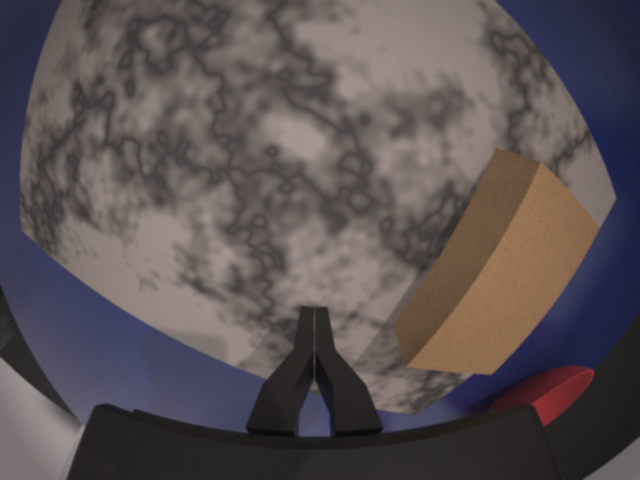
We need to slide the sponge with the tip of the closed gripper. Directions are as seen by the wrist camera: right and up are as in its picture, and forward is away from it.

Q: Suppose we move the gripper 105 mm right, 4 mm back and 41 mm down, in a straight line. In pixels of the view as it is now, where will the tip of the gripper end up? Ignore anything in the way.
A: (505, 379)

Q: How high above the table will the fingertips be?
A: 41 mm

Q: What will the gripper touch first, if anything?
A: The sponge
